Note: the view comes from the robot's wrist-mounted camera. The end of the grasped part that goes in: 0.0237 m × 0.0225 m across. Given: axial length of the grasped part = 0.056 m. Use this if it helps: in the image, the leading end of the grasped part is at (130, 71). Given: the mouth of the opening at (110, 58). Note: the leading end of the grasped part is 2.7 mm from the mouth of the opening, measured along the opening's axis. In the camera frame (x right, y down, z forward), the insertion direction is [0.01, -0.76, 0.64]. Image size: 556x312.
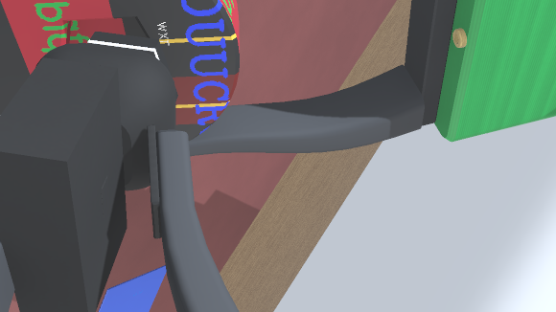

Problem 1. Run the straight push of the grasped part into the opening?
No. Swing the grasped part's tail end 10 degrees right and 7 degrees away from the camera, pivoting on its tip. Turn it 7 degrees counterclockwise, as seen from its tail end. Move the grasped part 5.0 mm left. Then guide it straight in.
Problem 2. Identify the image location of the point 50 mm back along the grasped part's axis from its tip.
(53, 224)
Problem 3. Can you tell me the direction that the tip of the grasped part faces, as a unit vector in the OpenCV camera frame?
[0.15, -0.64, 0.75]
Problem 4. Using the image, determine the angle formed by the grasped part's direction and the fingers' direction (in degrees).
22 degrees
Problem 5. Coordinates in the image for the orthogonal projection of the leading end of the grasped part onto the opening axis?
(108, 66)
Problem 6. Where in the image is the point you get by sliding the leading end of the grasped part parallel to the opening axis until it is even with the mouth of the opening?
(131, 64)
